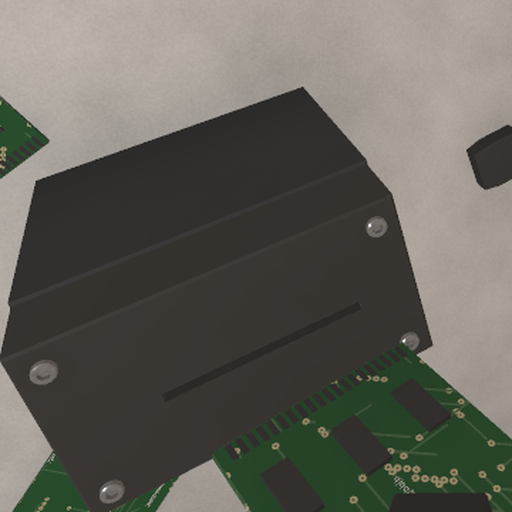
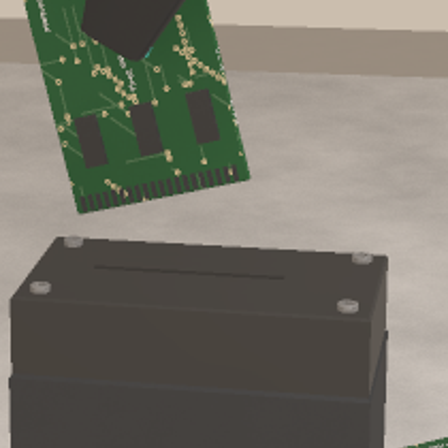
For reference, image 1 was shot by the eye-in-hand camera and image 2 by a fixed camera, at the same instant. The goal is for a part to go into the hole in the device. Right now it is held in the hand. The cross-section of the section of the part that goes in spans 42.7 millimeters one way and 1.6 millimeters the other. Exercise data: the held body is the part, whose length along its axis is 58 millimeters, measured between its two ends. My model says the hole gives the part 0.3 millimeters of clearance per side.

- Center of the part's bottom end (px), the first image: (316, 394)
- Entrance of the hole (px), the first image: (266, 349)
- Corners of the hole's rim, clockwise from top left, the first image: (161, 394), (359, 301), (362, 308), (165, 402)
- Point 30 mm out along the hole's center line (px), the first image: (300, 453)
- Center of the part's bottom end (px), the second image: (163, 197)
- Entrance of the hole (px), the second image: (188, 272)
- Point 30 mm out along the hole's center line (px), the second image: (188, 142)
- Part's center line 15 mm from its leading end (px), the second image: (146, 131)
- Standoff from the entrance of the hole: 16.6 mm
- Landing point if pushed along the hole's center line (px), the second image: (163, 268)
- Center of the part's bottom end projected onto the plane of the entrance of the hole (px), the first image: (296, 343)
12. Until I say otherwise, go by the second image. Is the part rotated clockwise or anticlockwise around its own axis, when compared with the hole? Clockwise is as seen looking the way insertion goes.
Clockwise
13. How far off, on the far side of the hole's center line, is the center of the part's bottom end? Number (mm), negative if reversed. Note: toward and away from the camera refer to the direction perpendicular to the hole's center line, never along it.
2.9
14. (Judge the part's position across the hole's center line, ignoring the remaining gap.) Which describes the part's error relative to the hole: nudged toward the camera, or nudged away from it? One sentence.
It's nudged away from the camera.
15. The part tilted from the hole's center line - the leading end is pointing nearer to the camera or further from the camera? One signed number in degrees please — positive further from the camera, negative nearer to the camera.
-11
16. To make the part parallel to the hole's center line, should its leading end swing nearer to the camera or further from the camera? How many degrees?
11° further
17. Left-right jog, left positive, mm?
-5.6 mm
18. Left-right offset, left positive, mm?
5.6 mm
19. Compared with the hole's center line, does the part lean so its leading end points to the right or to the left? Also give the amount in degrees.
14° right
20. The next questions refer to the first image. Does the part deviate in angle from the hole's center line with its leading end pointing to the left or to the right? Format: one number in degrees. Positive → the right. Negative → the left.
-16
